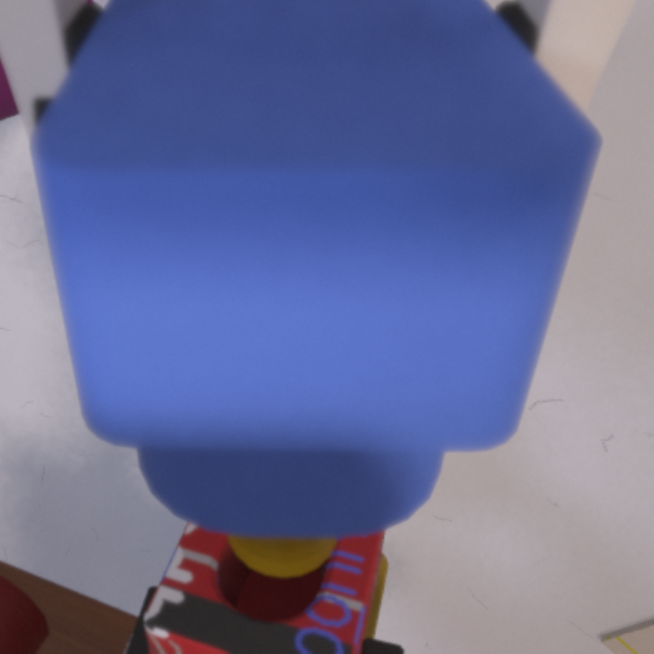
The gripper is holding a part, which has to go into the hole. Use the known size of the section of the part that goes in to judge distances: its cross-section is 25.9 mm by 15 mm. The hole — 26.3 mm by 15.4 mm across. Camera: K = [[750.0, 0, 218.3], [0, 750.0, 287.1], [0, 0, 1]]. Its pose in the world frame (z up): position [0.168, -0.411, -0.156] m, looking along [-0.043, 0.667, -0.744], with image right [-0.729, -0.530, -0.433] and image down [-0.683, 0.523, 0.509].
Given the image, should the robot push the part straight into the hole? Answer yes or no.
No. Turn the part 18° clockwise, as seen from its rear end. Then slide it straight in.

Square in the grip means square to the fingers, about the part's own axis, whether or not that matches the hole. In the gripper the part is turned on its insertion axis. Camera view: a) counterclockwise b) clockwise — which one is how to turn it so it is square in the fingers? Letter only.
b

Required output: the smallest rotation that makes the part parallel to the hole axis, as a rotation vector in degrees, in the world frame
[0, 0, 0]

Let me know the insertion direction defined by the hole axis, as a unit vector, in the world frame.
[-0.60, 0.80, -0.05]
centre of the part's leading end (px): (280, 499)
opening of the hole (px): (280, 536)
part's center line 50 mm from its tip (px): (289, 189)
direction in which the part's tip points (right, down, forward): [0.03, 0.81, 0.59]
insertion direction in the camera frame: [0.03, 0.80, 0.59]

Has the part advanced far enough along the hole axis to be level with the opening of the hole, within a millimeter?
no
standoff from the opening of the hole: 9 mm
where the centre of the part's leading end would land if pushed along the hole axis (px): (279, 537)
